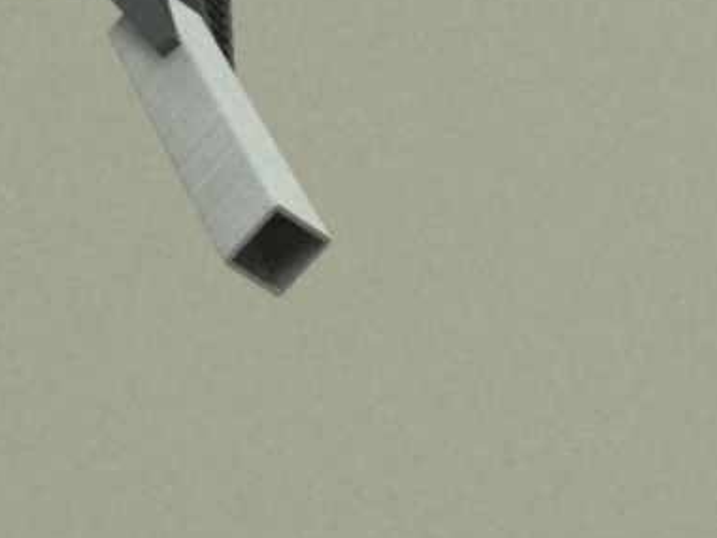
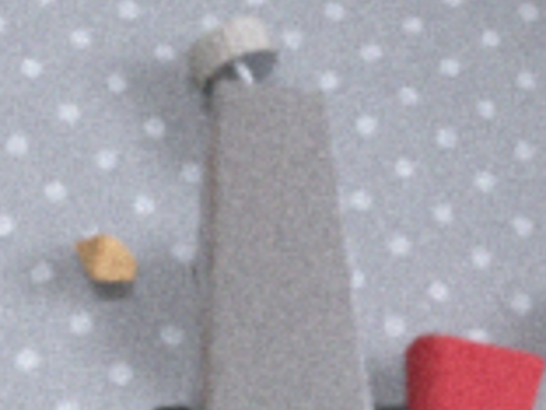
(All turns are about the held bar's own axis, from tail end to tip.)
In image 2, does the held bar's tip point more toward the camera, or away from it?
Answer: Away

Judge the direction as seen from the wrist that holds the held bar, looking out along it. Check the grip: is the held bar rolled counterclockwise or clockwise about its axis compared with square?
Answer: Clockwise

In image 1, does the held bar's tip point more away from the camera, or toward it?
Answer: Toward
